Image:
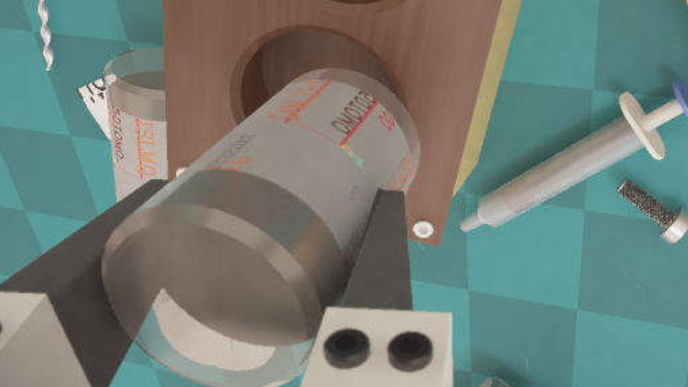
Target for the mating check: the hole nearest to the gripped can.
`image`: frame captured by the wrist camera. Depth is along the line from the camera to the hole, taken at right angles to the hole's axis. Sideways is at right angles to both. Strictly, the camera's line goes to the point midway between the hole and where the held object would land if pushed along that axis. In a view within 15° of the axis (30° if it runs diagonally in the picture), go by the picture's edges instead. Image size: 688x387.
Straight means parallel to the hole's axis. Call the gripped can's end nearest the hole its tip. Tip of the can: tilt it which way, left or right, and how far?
8° to the left
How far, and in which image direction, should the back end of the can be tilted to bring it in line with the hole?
8° to the right
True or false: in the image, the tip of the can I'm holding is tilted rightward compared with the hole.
True
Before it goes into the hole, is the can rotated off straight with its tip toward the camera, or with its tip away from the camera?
It's rotated with its tip away from the camera.
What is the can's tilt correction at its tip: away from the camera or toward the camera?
The tip needs 2° toward the camera.
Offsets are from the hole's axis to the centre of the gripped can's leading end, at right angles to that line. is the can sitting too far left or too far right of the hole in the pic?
too far right
